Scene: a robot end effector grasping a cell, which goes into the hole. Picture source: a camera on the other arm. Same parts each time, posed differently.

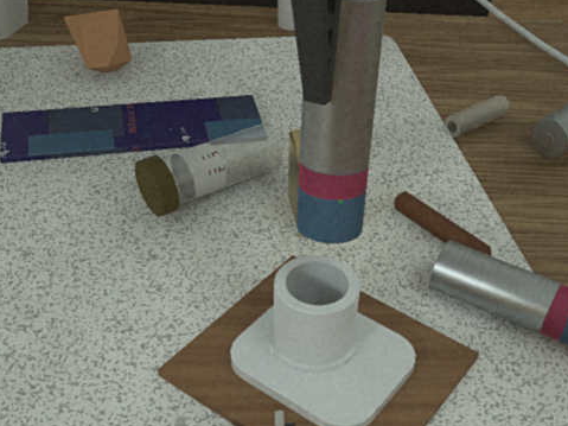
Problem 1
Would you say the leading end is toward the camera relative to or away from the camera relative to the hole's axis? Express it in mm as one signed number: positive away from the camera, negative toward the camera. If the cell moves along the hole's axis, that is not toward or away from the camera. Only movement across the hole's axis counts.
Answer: 2.1
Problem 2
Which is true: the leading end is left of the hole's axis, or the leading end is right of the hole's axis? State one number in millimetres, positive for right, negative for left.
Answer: 2.6
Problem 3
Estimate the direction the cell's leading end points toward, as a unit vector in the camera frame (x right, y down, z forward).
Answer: [-0.07, 0.80, 0.60]
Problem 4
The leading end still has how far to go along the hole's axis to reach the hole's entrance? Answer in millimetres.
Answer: 22.1 mm

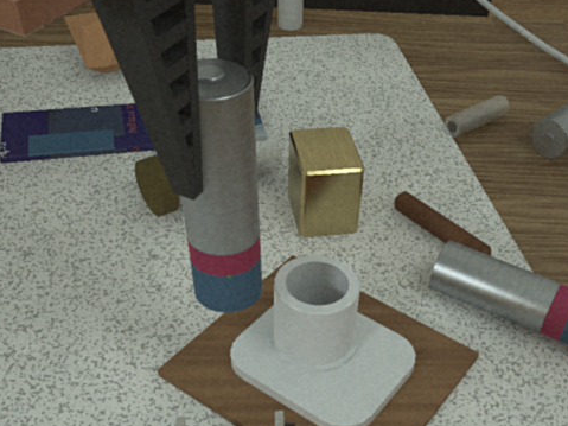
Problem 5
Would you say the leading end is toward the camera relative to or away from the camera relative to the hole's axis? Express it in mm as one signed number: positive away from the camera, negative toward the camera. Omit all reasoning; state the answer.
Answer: -14.9
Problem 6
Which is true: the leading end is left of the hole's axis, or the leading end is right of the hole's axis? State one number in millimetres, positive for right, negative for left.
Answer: -28.7
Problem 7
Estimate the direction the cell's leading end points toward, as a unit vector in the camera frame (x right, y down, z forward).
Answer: [-0.04, 0.68, 0.73]
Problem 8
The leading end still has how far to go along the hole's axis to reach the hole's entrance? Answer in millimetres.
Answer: 10.4 mm

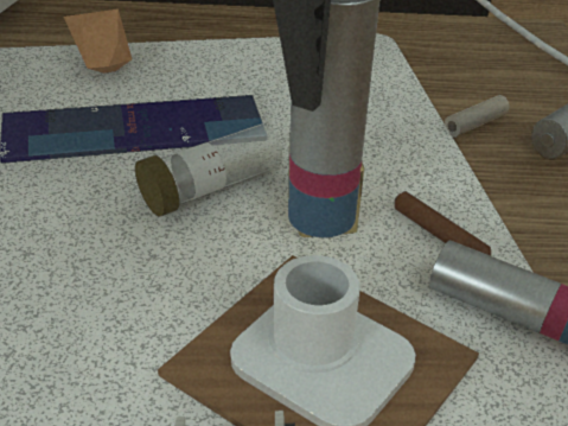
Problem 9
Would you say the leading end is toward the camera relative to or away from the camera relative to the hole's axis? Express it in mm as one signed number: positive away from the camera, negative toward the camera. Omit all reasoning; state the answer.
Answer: 0.0
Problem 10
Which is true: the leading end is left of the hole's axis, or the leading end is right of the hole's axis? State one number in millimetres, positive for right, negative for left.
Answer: 0.0
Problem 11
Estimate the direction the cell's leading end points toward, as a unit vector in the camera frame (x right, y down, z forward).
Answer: [-0.07, 0.67, 0.74]
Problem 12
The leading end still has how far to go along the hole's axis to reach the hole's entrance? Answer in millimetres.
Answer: 28.0 mm

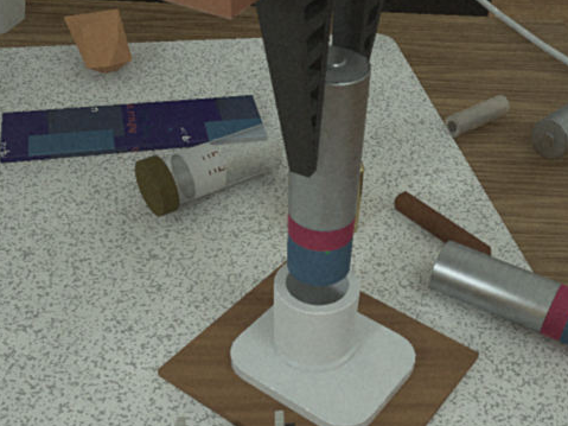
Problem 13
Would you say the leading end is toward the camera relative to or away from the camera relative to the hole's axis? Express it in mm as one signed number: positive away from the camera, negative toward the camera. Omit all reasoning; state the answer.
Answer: 0.0
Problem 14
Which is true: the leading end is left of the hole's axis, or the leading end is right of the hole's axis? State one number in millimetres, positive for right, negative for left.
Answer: 0.0
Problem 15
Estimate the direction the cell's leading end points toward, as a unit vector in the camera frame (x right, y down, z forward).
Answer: [-0.07, 0.67, 0.74]
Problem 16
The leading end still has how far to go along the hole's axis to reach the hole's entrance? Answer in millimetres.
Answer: 8.1 mm

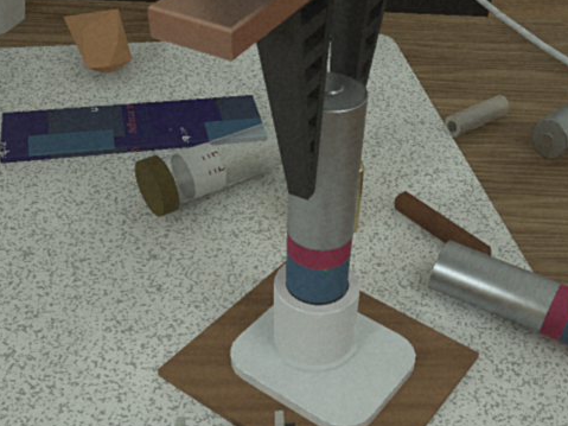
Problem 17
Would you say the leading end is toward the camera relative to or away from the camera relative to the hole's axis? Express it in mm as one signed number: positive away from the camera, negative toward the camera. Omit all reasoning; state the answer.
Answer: -0.1
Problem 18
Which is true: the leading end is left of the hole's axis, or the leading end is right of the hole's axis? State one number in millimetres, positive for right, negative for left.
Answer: -0.2
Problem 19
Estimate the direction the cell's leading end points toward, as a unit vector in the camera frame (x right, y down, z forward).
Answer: [-0.07, 0.67, 0.74]
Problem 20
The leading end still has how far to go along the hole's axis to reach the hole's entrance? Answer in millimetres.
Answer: 0.6 mm

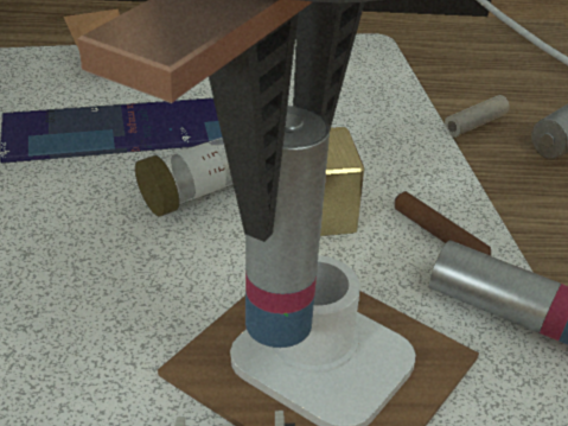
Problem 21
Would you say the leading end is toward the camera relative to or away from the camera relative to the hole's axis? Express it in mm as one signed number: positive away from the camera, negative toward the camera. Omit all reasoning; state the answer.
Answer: -21.2
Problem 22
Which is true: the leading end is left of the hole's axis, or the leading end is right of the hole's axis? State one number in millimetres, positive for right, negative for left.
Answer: -12.0
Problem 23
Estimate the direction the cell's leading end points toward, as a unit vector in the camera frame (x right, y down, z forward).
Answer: [-0.09, 0.69, 0.72]
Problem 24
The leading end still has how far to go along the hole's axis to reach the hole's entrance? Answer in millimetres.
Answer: 0.8 mm
